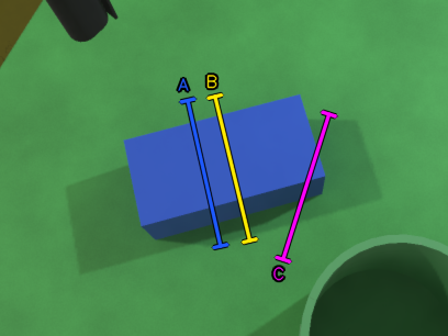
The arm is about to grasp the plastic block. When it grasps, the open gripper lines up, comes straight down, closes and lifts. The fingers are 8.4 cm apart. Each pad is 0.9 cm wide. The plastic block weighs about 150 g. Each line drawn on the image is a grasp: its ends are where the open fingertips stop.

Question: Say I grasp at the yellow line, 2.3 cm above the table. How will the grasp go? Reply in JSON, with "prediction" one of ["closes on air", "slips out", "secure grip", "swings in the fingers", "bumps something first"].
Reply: {"prediction": "secure grip"}
